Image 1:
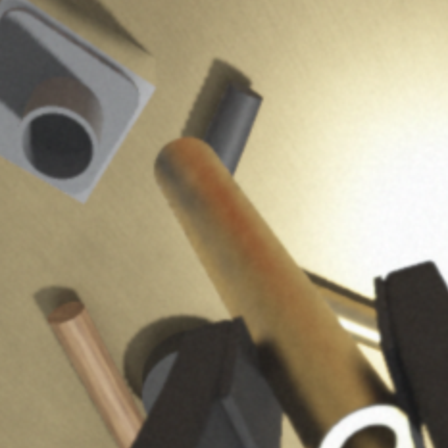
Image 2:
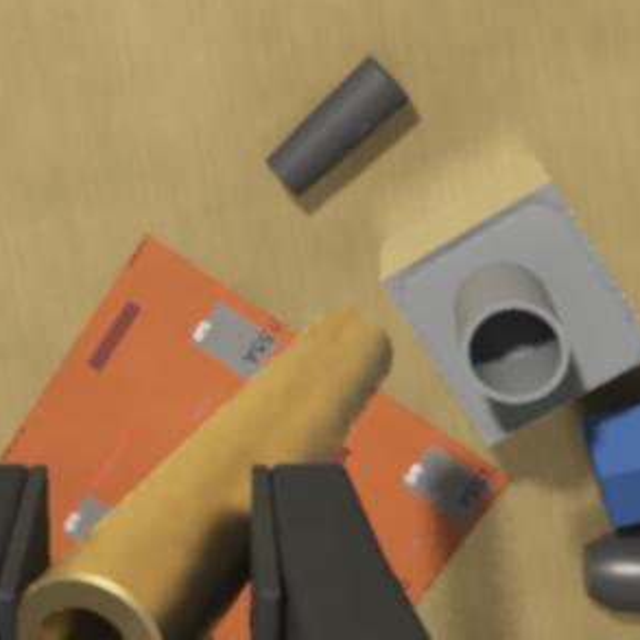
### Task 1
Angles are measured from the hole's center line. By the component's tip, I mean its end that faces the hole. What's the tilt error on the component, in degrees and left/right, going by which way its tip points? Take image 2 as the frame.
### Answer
9° right
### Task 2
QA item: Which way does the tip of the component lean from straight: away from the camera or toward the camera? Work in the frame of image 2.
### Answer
The tip leans 6° away from the camera.
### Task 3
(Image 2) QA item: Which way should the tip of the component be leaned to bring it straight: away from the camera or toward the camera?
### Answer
The tip should be leaned 6° toward the camera.
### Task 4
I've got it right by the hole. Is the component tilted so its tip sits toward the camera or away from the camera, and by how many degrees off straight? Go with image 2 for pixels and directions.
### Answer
Tip away from the camera, 6°
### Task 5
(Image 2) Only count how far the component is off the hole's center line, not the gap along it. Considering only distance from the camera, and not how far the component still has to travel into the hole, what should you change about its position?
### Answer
Move it farther from the camera
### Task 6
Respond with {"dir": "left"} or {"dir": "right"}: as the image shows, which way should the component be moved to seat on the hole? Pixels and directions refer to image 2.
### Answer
{"dir": "right"}
